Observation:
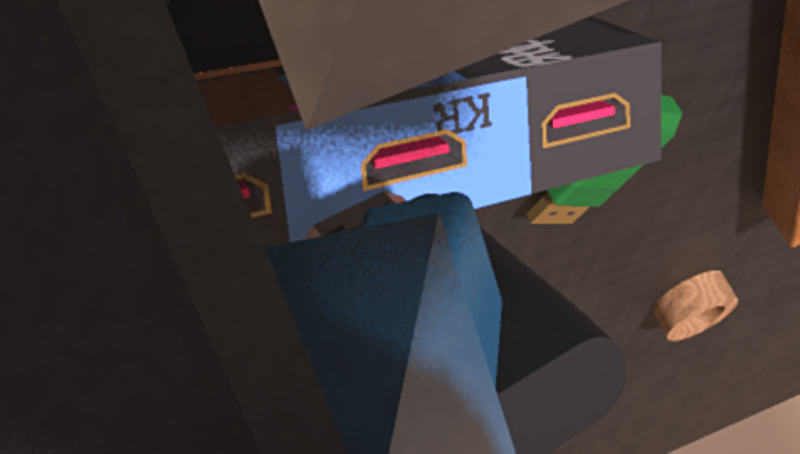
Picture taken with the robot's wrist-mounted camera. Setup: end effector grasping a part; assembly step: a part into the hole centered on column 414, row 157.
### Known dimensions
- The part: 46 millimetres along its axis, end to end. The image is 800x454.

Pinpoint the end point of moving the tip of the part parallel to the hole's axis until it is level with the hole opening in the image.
(330,193)

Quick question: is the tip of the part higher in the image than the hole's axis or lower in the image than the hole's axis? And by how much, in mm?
2.9 mm lower

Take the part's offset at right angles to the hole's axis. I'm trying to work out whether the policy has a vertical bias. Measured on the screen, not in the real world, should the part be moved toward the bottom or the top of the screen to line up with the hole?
Top

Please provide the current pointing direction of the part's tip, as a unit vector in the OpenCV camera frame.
[-0.52, -0.22, 0.83]

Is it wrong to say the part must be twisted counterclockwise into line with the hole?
Yes

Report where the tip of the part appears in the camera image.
(352,221)

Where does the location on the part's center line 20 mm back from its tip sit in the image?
(414,288)

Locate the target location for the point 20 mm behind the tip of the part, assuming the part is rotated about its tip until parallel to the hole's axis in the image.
(407,290)

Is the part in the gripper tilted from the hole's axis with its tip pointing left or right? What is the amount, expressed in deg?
2° left

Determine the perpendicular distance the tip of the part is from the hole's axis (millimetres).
12.8
